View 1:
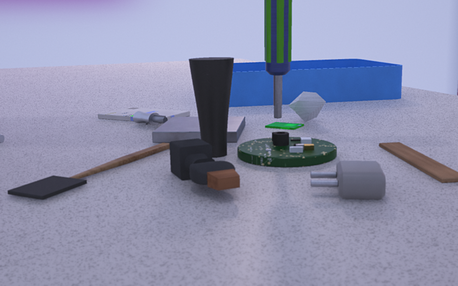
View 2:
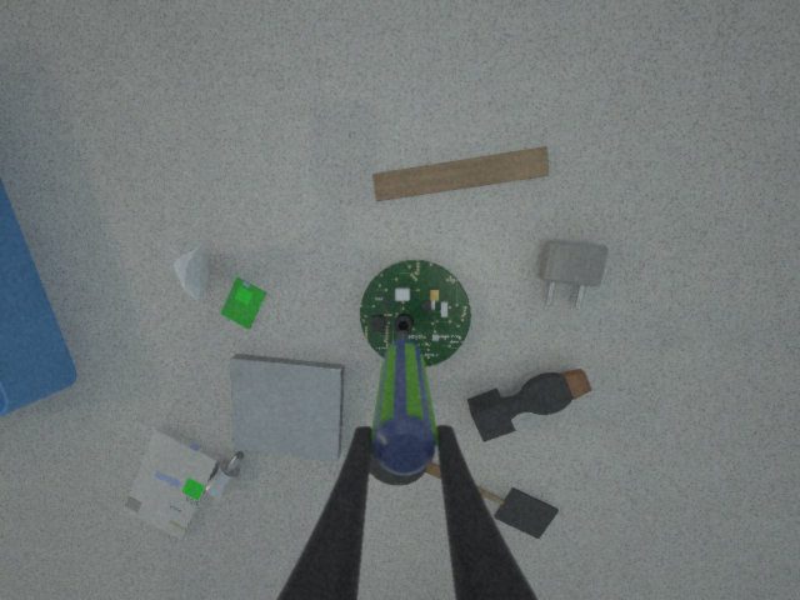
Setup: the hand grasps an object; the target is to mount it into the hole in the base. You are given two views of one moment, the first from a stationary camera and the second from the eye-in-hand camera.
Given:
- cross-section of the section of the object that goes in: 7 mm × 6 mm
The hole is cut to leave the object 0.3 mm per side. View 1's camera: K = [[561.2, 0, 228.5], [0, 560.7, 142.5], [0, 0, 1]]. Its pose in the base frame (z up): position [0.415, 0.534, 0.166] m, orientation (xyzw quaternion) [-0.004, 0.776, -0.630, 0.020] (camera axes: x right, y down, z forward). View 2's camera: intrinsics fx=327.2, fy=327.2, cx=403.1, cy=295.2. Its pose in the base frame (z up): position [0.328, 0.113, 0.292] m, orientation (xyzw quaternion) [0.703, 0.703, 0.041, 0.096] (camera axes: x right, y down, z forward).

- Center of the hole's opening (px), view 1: [280, 132]
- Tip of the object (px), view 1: [277, 117]
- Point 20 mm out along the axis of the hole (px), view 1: [280, 107]
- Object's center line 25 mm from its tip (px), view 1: [277, 86]
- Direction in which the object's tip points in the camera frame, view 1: [0.02, 0.96, 0.29]
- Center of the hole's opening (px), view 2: [403, 325]
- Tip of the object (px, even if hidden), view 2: [402, 335]
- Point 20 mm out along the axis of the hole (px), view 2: [400, 335]
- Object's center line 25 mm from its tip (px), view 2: [402, 348]
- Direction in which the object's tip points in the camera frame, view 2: [-0.01, -0.19, 0.98]
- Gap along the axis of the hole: 12.5 mm
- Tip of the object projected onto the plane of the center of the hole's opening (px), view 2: [404, 329]
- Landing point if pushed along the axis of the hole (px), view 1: [277, 133]

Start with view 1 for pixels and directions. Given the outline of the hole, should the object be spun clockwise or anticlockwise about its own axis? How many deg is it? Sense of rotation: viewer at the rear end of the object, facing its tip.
Can't tell exactly from this view: somewhere between 9° clockwise and 19° anticlockwise. A closer look or another angle would help.

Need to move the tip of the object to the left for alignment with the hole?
No

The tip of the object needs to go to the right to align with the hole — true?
Yes

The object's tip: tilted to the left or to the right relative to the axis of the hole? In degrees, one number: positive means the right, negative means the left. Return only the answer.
-1

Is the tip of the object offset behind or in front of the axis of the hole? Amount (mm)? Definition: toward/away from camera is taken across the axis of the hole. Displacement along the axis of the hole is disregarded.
0.7 mm in front

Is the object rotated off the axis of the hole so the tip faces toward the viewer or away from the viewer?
Away

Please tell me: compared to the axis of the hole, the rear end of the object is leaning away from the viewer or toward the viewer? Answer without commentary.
Toward

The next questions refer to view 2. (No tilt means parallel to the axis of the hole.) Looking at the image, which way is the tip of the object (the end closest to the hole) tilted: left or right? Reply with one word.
left
